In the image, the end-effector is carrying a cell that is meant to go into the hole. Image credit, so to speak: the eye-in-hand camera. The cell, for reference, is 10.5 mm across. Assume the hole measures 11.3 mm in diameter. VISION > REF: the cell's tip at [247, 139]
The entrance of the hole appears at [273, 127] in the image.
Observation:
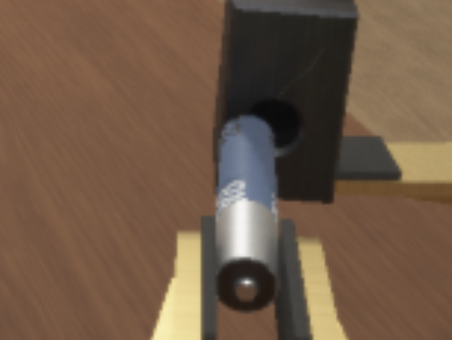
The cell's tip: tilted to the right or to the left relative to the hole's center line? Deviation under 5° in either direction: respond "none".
none
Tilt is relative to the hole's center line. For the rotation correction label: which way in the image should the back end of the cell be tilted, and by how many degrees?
Right, 3°
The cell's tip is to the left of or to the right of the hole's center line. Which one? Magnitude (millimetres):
5 mm left
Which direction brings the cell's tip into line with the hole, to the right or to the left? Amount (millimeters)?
5 mm right
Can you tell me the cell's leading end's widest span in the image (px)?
51
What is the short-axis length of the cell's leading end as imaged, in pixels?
45
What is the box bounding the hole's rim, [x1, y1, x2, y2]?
[244, 102, 301, 152]
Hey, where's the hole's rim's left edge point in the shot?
[245, 130]
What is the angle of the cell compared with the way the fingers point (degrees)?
3
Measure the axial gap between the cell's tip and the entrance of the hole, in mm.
3
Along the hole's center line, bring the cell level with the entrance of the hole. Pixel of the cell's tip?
[246, 130]
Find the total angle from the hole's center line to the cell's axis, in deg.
3
